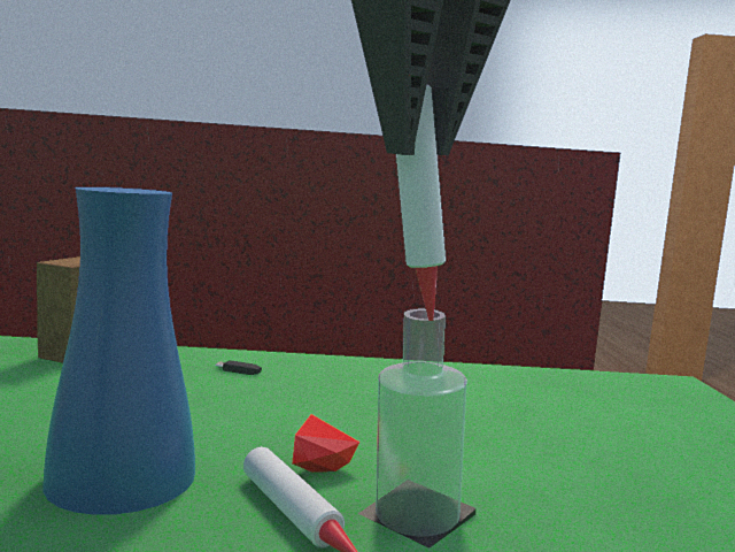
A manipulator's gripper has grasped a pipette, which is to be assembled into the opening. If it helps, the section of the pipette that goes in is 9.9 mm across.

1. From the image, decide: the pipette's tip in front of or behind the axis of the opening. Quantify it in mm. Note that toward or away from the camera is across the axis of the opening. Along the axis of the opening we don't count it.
in front, 9.5 mm

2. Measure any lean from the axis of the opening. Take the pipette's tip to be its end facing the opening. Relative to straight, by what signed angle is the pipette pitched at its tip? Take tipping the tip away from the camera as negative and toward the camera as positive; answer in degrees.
+3°

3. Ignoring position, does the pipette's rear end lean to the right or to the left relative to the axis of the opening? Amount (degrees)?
left, 7°

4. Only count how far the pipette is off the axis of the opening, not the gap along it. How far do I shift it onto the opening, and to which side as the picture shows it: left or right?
2.9 mm to the left

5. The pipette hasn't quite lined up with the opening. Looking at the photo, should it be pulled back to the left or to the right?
It should be pulled back to the left.
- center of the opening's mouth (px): [424, 314]
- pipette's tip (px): [431, 320]
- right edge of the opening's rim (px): [439, 315]
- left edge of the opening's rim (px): [409, 313]
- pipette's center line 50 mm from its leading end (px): [420, 202]
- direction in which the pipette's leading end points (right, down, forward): [0.10, 0.98, 0.16]
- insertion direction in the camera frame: [-0.01, 0.98, 0.22]
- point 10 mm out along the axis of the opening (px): [425, 292]

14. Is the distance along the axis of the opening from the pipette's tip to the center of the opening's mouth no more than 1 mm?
yes
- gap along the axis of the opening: 0.3 mm
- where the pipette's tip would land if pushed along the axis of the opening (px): [431, 321]
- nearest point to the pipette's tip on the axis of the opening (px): [424, 313]
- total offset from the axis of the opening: 9.9 mm
